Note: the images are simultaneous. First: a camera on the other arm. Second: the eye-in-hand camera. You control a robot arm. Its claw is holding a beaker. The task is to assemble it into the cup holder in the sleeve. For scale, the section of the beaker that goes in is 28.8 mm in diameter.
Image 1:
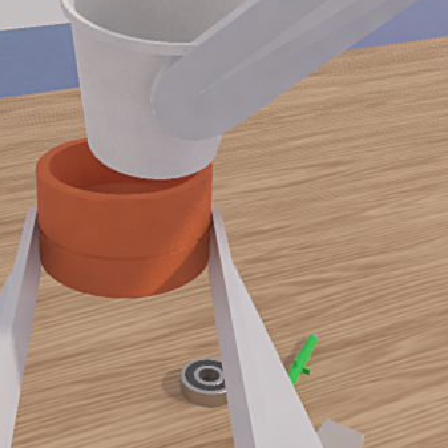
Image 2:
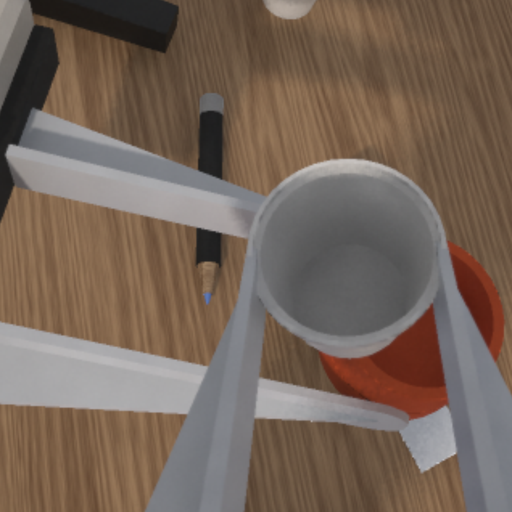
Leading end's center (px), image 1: (152, 139)
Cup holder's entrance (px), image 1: (124, 163)
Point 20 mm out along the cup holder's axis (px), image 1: (124, 87)
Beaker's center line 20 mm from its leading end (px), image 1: (160, 59)
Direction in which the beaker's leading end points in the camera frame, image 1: [-0.06, 0.79, 0.61]
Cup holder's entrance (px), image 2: (423, 313)
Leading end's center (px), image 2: (349, 298)
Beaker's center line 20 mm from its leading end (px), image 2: (348, 271)
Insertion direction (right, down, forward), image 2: [-0.24, 0.41, 0.88]
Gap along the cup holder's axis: 14.8 mm
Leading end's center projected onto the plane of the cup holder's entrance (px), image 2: (335, 316)
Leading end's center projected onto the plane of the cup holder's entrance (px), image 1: (152, 200)
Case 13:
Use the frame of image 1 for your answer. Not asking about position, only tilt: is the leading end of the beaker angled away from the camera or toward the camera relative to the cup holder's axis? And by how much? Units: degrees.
15° away
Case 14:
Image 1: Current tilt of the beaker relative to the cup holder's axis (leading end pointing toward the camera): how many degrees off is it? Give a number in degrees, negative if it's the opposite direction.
-15
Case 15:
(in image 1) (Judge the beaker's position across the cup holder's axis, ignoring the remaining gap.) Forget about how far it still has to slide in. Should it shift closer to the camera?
No
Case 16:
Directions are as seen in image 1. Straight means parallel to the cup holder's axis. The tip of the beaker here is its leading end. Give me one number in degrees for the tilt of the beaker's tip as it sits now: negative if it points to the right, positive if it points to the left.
+3°
